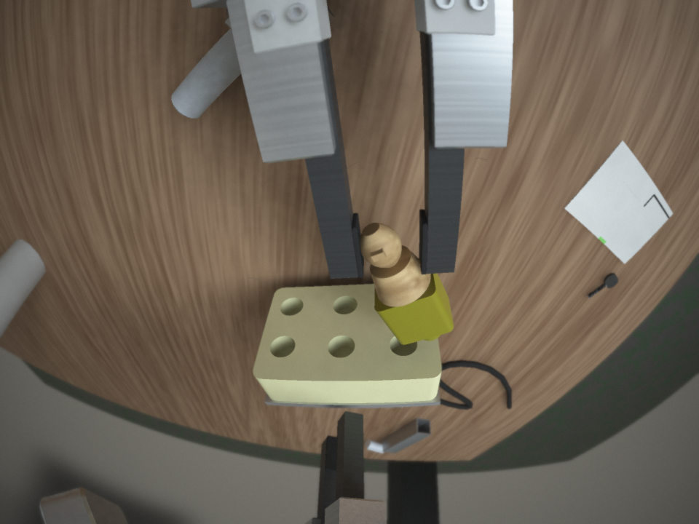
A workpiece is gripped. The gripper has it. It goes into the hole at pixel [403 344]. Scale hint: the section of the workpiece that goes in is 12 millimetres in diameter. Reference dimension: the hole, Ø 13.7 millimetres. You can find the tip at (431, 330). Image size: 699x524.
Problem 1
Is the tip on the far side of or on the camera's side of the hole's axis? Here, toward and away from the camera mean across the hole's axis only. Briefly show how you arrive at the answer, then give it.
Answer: Tip at (431, 330), hole at (403, 344)
Gap along the axis ≈ 7.2 mm
Pushed straight in, it lands at (430, 339)
Its miss has a component of 5.9 px away from the camera
Scale that way ≈ 1.65 px/mm
Offset = 5.9 / 1.65 = 3.6 mm
=> far side

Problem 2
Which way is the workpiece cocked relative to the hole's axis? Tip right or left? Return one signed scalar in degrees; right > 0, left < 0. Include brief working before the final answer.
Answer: Tip at (431, 330)
50 mm back along its center line: (389, 260)
If it were straight, that would be at (437, 249)
The difference has a component of 47.8 px left
At about 2.65 px/mm, that's 47.8 / 2.65 = 18.0 mm
Its tail end leans asin(18.0 / 50) = 21° that way, so its tip points right
=> 21

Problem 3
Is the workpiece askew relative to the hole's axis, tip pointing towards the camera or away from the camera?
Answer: away

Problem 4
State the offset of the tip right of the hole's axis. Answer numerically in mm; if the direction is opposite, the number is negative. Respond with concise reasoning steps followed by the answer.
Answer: Tip at (431, 330), hole at (403, 344)
Gap along the axis ≈ 7.2 mm
Pushed straight in, it lands at (430, 339)
Its miss has a component of 26.6 px right
Scale that way ≈ 2.02 px/mm
Offset = 26.6 / 2.02 = 13.2 mm
=> 13.2

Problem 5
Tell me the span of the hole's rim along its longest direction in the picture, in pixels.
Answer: 28

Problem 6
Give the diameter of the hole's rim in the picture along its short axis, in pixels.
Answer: 23

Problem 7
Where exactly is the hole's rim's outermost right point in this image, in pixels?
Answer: (417, 344)

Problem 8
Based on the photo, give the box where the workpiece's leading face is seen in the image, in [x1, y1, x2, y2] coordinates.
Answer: [420, 320, 442, 340]

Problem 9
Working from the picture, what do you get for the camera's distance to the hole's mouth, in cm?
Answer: 16.5 cm

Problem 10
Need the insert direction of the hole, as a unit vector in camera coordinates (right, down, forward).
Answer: [0.11, 0.75, 0.65]

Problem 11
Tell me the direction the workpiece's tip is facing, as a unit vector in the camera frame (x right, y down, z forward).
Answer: [0.47, 0.67, 0.58]
